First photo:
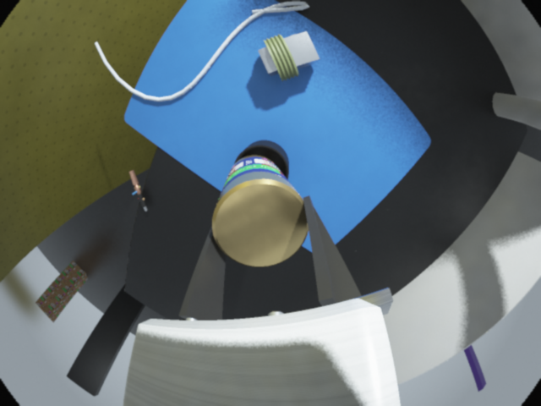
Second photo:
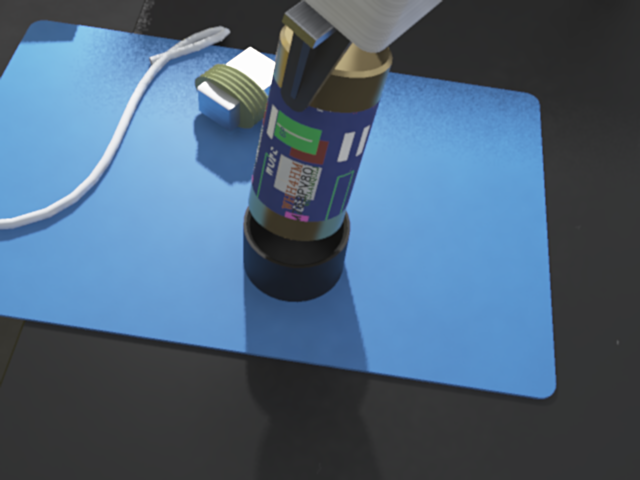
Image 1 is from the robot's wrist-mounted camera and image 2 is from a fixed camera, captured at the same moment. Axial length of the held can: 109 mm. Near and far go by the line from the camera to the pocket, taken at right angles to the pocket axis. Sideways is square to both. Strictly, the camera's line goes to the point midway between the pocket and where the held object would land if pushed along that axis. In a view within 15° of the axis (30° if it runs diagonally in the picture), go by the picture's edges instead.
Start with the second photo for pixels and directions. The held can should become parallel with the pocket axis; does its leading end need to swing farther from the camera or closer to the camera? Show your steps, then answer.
Leading end at [295, 209]
50 mm back along its center line: [313, 140]
If it were straight, that would be at [301, 151]
The difference has a component of 13.8 px farther from the camera
At about 1.38 px/mm, that's 13.8 / 1.38 = 10.0 mm
Its back end leans asin(10.0 / 50) = 12° that way, so its leading end points closer to the camera
Answer: Farther
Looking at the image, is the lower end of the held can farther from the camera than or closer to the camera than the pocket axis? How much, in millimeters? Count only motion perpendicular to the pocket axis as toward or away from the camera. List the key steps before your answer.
The second photo: leading end at [295, 209], pocket at [297, 223]
The first photo: leading end at [254, 181], pocket at [260, 173]
Let g be the gap along the axis, d the offset away from the second photo's camera, and s the offset to the right in the second photo
s ≈ -1.7 mm
In the second photo it looks 7.8 mm out along the axis: 0.61 g + 0.79 d = 7.8
In the first photo it looks 10.7 mm out along the axis: 0.34 g - 0.93 d + 0.14 s = 10.7
Solving: g = 19.0 mm, d = -4.8 mm
Answer: Closer, 4.8 mm
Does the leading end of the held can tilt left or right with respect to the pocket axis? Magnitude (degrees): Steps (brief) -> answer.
Leading end at [295, 209]
50 mm back along its center line: [313, 140]
If it were straight, that would be at [301, 151]
The difference has a component of 10.9 px right
At about 1.88 px/mm, that's 10.9 / 1.88 = 5.8 mm
Its back end leans asin(5.8 / 50) = 7° that way, so its leading end points left
Answer: Left, 7°
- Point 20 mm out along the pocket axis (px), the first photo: [257, 178]
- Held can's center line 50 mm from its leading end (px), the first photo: [256, 195]
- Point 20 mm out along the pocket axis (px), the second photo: [299, 202]
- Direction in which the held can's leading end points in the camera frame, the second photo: [-0.21, 0.72, 0.66]
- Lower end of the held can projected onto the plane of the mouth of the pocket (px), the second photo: [293, 229]
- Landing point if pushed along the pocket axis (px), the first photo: [257, 175]
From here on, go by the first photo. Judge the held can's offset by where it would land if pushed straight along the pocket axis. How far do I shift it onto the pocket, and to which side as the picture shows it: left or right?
2.4 mm to the right
